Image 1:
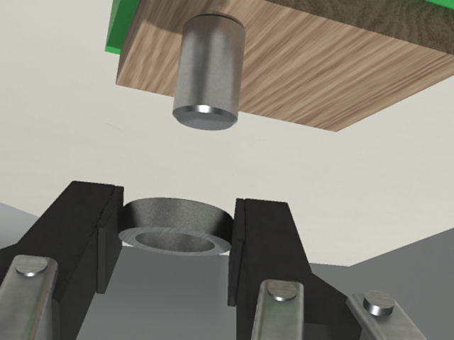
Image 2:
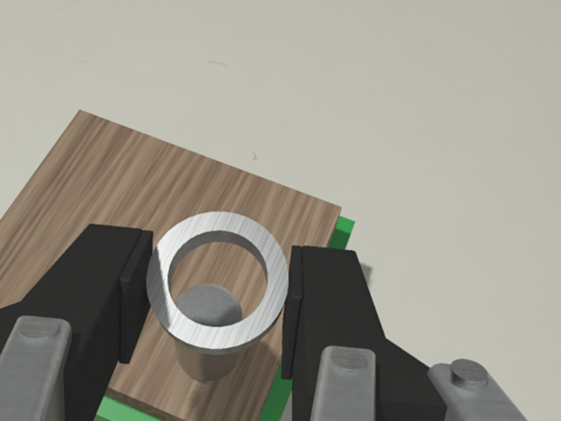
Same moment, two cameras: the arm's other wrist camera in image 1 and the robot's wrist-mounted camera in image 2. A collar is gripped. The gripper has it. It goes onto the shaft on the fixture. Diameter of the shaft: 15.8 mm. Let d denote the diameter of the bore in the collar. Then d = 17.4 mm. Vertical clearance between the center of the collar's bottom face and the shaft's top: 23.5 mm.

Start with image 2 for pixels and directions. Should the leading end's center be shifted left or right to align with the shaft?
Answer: left
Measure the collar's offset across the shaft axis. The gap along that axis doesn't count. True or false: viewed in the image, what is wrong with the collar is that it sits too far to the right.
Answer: True
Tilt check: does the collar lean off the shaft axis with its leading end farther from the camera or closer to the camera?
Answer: farther
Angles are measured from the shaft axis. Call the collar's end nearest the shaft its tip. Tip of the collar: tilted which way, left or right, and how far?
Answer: 2° to the right
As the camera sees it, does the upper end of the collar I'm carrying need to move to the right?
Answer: Yes
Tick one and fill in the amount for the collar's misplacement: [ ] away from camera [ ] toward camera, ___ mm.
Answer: Toward camera, 3.7 mm
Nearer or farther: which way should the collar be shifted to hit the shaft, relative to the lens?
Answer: Farther
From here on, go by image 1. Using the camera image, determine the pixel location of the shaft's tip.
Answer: (204, 121)
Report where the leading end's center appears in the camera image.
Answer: (178, 215)
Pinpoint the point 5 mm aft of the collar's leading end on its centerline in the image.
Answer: (175, 237)
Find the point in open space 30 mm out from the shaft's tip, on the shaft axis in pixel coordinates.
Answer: (190, 247)
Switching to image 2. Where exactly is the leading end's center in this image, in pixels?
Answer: (219, 286)
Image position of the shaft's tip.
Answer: (206, 315)
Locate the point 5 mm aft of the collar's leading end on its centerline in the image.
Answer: (218, 279)
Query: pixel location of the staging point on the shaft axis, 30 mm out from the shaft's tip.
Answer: (202, 253)
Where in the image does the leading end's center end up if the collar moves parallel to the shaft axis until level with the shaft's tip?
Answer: (219, 330)
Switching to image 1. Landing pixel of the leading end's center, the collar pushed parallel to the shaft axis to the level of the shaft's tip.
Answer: (190, 115)
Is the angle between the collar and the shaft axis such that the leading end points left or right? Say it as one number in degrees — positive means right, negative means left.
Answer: 0
